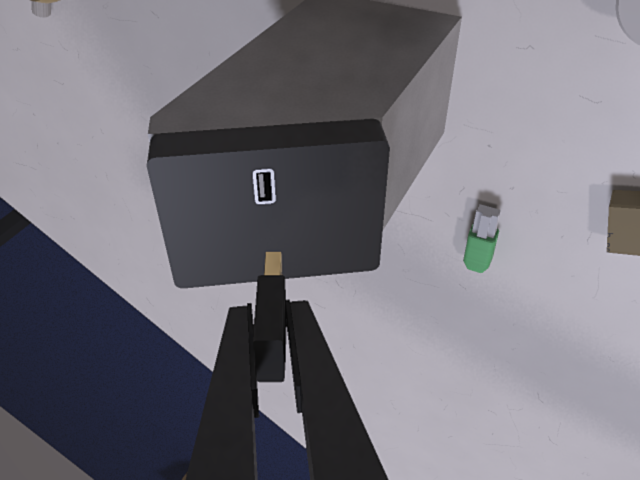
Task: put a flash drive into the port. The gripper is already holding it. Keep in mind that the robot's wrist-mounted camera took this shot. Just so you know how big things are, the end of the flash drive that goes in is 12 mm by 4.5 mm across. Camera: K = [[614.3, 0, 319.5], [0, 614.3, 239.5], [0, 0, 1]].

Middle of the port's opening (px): (264, 186)
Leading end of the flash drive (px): (274, 266)
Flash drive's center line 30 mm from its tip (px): (270, 347)
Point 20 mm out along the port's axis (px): (268, 225)
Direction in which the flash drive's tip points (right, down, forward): [-0.02, -0.67, 0.74]
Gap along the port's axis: 38.0 mm
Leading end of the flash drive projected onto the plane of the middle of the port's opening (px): (266, 188)
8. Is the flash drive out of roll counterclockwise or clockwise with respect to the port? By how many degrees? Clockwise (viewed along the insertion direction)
Clockwise, 1°
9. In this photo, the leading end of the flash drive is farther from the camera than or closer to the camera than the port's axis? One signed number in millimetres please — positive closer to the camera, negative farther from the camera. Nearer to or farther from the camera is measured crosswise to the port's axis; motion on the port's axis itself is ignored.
-0.6
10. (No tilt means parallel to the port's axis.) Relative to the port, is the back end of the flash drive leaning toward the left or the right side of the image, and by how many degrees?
Toward the left side, 6 degrees
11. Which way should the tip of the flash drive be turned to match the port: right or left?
Left
